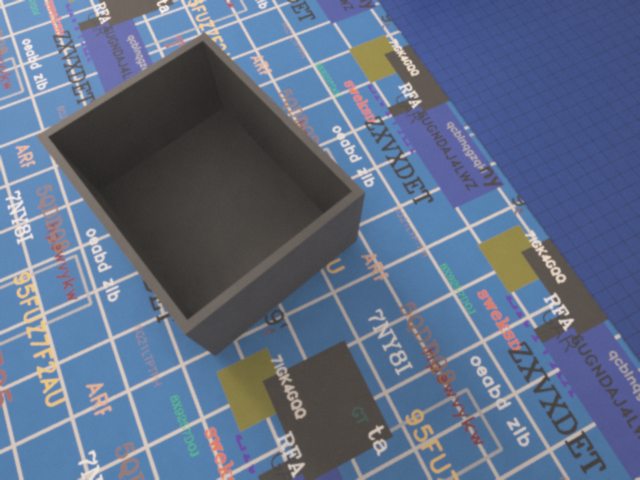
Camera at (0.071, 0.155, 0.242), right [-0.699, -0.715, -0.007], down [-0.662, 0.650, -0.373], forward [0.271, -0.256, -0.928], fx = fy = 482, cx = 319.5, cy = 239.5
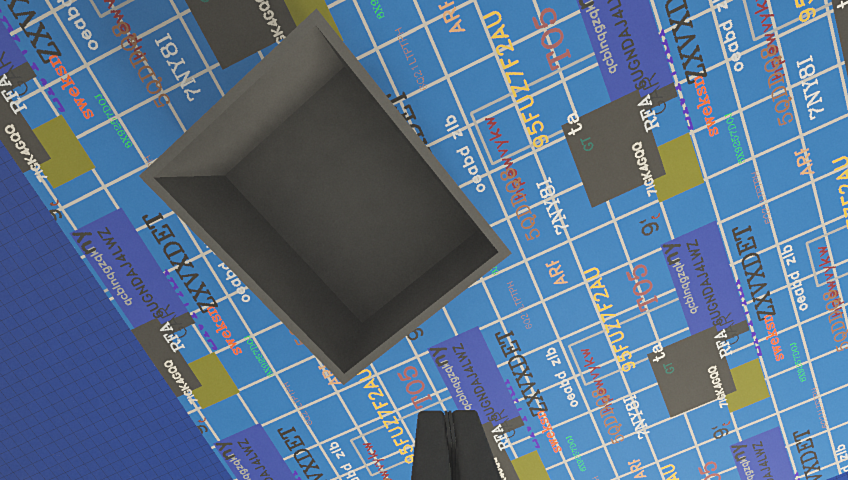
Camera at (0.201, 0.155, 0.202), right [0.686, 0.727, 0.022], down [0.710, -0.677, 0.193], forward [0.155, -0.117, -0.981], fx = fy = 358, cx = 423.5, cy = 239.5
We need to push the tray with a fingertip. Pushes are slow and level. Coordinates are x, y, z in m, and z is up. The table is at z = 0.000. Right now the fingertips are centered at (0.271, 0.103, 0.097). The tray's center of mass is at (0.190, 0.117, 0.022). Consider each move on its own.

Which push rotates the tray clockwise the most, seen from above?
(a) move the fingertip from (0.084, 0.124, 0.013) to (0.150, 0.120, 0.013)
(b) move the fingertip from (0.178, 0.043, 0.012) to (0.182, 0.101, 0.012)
(b)
